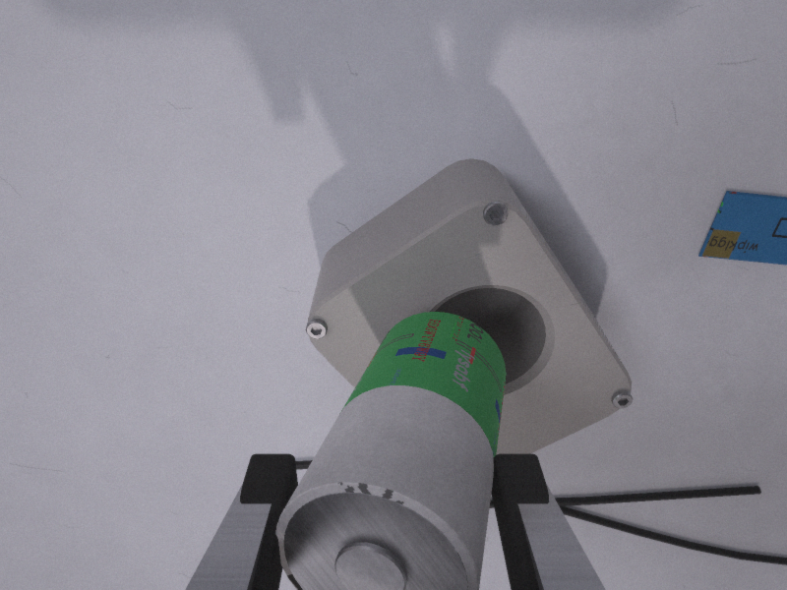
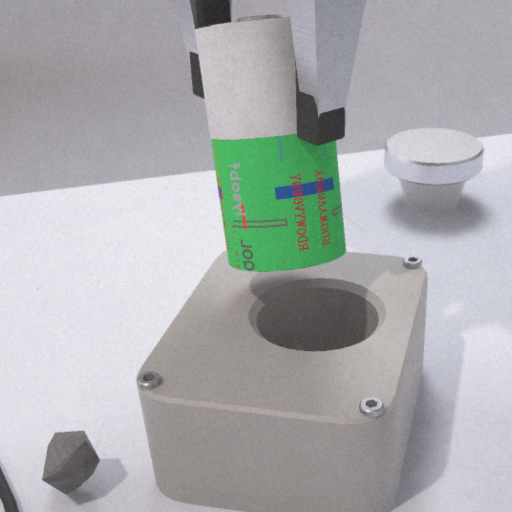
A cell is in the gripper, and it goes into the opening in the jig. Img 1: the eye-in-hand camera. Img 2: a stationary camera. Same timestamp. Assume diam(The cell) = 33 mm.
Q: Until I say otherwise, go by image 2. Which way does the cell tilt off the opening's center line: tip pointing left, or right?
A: Right
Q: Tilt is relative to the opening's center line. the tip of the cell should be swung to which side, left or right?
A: left
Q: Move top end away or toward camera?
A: toward
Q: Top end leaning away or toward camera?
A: away
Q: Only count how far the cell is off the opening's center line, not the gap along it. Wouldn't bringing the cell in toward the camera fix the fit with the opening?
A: Yes
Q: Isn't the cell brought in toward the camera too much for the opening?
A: No
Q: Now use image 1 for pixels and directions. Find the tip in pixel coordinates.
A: x=440, y=369
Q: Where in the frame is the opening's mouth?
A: x=484, y=345
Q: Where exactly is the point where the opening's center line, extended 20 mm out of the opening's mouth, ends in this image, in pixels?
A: x=496, y=393
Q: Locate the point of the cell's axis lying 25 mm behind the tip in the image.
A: x=420, y=428
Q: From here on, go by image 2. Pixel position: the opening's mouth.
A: x=317, y=312
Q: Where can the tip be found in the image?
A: x=287, y=257
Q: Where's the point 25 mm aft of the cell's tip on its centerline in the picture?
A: x=276, y=166
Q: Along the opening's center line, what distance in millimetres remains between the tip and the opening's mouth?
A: 12 mm
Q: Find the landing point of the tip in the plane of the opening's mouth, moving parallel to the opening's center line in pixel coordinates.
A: x=289, y=293
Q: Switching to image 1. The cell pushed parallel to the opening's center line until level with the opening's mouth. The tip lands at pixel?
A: x=437, y=343
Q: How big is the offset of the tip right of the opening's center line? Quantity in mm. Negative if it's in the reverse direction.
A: -13
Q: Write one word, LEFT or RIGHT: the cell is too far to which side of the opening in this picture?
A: LEFT
